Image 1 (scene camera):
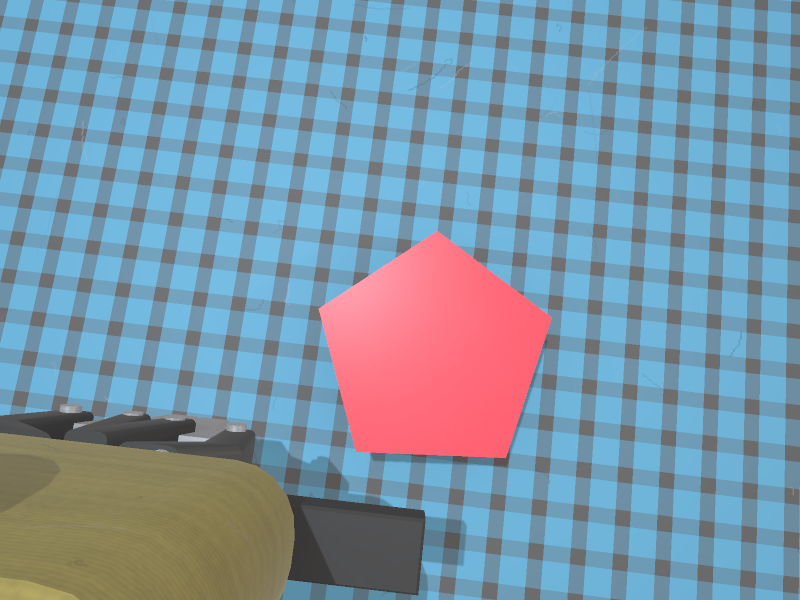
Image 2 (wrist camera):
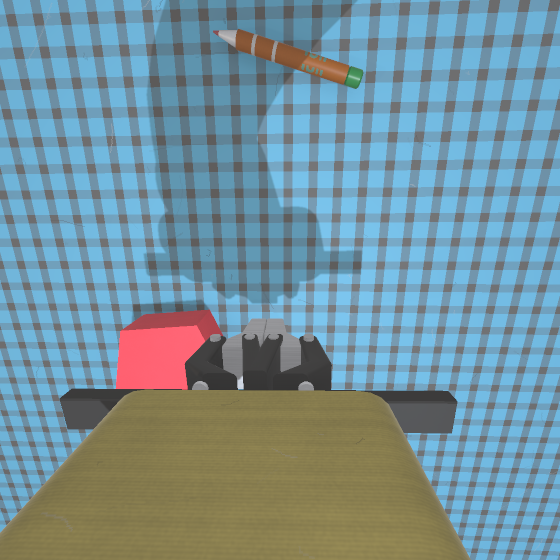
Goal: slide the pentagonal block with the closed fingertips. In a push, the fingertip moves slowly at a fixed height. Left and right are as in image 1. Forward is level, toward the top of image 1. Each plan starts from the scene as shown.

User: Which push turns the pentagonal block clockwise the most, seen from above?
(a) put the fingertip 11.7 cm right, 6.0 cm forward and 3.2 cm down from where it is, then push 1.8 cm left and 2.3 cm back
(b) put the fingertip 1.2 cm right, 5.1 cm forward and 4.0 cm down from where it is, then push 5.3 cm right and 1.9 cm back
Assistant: (a)
